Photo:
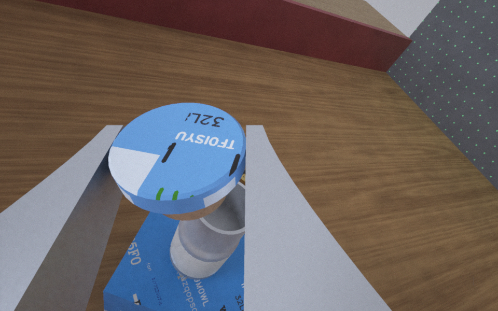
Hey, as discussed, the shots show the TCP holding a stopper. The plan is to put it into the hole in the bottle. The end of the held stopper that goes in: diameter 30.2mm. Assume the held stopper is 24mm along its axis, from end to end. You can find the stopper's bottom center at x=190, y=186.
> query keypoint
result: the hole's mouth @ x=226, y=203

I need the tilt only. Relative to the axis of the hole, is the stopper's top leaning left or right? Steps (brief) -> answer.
Bottom at x=190, y=186
20 mm back along its center line: x=180, y=150
If it were straight, that would be at x=203, y=153
The difference has a component of 21.6 px left
At about 3.11 px/mm, that's 21.6 / 3.11 = 6.9 mm
Its top leans asin(6.9 / 20) = 20° that way, so its bottom points right
So: left

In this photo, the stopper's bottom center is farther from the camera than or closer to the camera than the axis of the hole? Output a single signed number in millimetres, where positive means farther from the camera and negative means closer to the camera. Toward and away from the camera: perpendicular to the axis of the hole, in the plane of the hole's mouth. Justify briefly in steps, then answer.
Bottom at x=190, y=186, hole at x=226, y=203
Gap along the axis ≈ 32.0 mm
Pushed straight in, it lands at x=175, y=224
Its miss has a component of 41.3 px closer to the camera
Scale that way ≈ 1.8 px/mm
Offset = 41.3 / 1.8 = 22.9 mm
So: -22.9

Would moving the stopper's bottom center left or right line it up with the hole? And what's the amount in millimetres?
17.2 mm right

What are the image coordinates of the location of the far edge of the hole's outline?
x=235, y=182

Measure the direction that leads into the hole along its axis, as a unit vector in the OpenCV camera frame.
[-0.36, 0.63, 0.69]

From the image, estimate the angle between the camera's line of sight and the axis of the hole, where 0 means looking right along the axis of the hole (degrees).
35

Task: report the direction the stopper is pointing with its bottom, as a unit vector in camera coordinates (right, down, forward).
[0.00, 0.68, 0.74]

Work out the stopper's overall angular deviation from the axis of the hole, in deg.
21
